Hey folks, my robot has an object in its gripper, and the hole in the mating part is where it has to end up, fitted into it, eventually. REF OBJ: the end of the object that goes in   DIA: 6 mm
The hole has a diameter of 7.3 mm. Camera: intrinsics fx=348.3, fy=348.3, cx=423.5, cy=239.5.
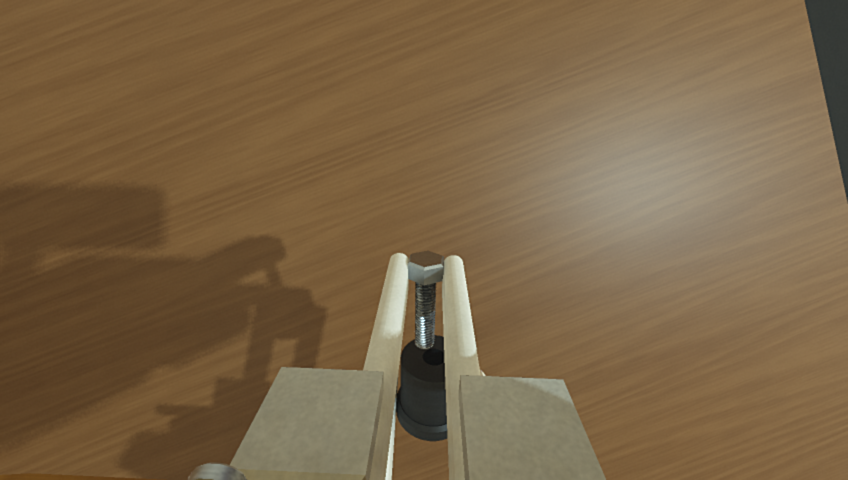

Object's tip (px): (424, 342)
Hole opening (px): (434, 356)
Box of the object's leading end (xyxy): [414, 336, 434, 349]
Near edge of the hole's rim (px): (433, 365)
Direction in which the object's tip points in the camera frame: [-0.02, 0.90, 0.43]
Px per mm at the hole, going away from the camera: 2.3
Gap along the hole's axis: 7 mm
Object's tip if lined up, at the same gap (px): (435, 339)
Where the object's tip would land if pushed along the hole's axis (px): (423, 359)

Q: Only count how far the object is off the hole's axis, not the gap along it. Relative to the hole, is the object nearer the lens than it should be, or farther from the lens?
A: Nearer

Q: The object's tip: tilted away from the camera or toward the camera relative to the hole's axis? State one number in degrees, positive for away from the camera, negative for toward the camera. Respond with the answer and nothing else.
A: 0.4
